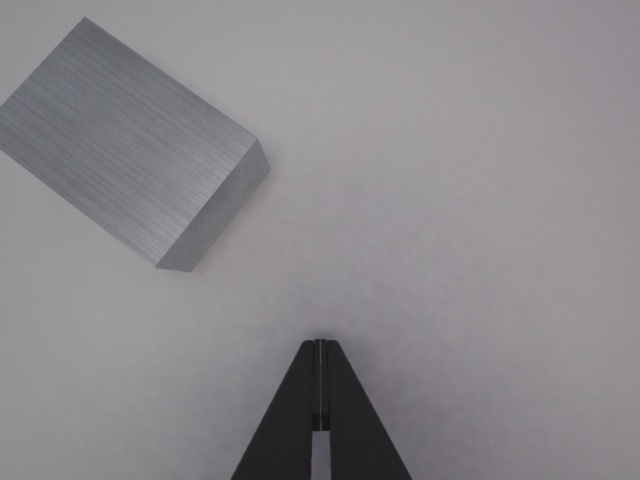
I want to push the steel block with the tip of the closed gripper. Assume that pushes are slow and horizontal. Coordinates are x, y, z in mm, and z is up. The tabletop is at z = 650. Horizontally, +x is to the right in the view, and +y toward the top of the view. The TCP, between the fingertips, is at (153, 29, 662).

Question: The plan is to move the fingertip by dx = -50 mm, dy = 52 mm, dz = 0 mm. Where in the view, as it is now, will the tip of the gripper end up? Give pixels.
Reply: (181, 196)

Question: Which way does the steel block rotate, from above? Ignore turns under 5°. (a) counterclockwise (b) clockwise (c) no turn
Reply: c
